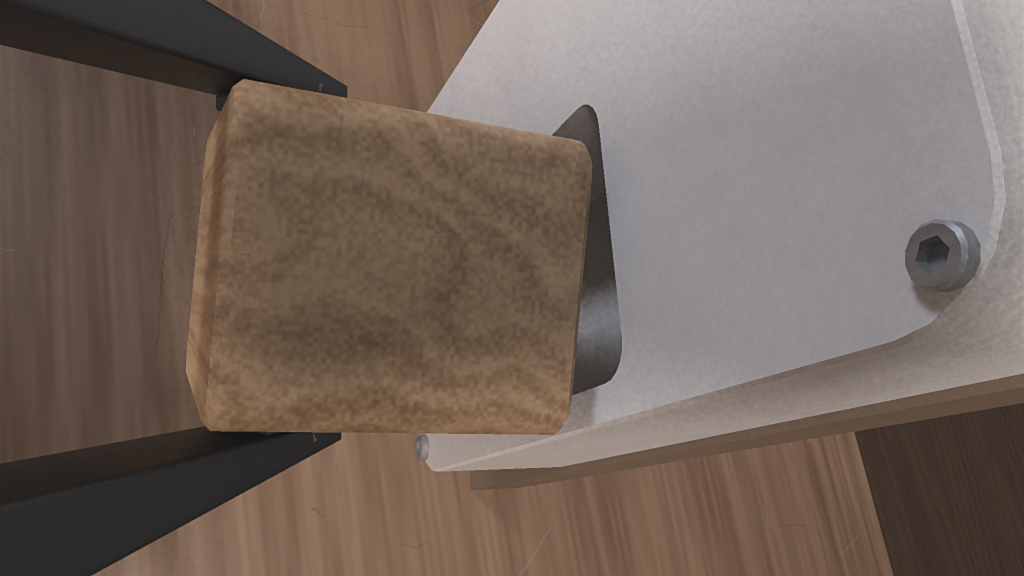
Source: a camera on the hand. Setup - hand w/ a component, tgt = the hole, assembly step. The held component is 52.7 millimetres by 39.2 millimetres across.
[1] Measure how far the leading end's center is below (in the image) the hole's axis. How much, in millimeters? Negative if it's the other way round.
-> 0

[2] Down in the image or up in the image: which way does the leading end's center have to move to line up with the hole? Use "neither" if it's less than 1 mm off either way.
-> neither

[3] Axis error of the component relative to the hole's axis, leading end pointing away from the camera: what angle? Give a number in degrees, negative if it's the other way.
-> 0

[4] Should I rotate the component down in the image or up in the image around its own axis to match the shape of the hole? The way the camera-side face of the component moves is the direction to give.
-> Up

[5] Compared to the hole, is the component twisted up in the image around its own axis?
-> No

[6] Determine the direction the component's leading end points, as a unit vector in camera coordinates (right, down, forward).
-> [0.91, 0.08, 0.41]

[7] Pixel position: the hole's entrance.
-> (525, 284)

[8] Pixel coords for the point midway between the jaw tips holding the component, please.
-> (321, 263)

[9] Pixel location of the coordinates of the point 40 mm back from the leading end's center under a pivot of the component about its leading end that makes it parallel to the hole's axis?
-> (236, 266)

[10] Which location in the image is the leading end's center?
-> (503, 283)

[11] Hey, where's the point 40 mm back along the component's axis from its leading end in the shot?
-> (237, 258)

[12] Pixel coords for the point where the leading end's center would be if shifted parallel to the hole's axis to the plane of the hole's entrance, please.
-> (525, 284)

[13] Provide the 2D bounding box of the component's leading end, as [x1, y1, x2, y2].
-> [439, 144, 594, 433]

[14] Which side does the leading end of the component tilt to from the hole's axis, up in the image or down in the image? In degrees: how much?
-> Down, 2 degrees
